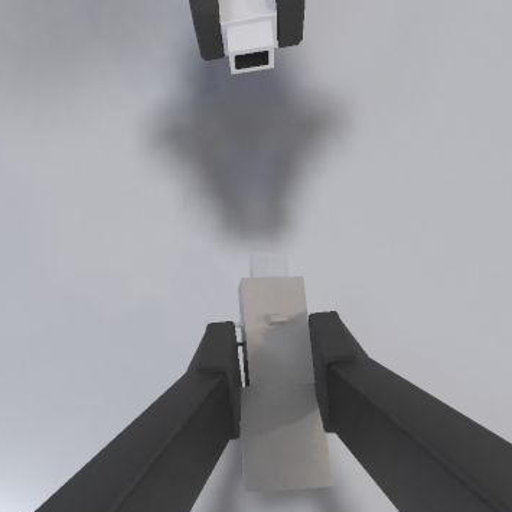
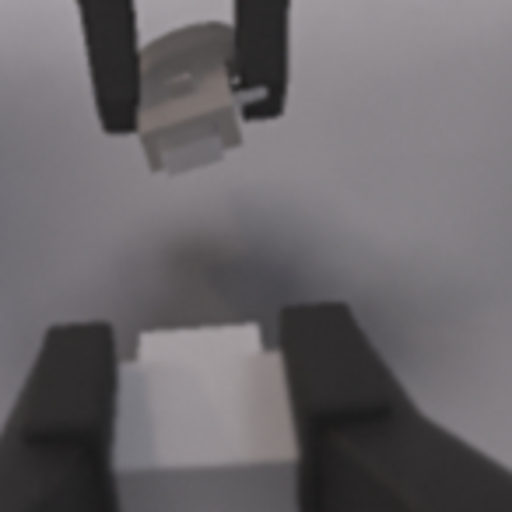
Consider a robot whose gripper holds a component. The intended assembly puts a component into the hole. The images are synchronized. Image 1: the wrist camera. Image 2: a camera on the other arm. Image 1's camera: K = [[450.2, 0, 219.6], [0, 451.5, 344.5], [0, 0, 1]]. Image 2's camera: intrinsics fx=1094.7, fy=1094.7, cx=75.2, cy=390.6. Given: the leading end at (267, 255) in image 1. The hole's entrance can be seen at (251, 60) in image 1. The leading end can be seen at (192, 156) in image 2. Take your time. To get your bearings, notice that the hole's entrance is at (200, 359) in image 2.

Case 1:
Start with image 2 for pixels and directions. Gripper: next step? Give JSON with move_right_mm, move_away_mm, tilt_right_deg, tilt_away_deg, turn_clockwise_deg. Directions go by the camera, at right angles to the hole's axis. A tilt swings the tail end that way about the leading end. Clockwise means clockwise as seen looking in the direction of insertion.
{"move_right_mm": -0.2, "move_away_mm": 0.0, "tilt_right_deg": 0, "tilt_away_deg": 1, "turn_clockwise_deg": -13}
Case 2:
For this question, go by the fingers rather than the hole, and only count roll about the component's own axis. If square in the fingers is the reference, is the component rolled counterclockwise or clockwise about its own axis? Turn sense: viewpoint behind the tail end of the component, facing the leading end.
clockwise
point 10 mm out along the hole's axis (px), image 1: (254, 92)
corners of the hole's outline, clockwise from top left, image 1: (233, 55), (268, 50), (269, 64), (235, 69)
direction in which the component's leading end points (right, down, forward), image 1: [-0.06, -0.97, 0.24]
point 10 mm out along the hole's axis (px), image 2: (198, 310)
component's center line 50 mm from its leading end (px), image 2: (184, 49)
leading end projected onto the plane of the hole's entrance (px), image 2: (202, 359)
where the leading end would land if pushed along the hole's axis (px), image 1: (251, 60)
